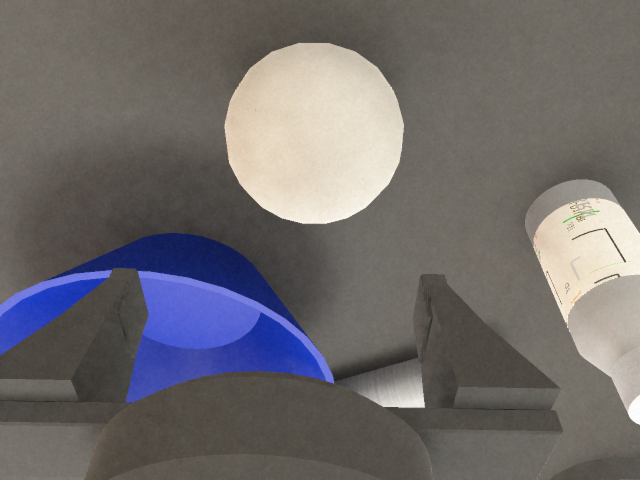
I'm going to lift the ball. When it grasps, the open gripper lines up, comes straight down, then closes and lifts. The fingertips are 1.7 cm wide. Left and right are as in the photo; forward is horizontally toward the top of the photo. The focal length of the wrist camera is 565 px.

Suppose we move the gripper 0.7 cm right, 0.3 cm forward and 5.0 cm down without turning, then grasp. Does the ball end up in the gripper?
No.

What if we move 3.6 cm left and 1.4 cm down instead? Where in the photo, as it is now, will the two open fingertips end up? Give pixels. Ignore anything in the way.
(39, 259) and (295, 264)

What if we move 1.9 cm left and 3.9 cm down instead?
(117, 210) and (347, 215)

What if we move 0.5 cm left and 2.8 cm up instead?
(95, 370) and (408, 376)
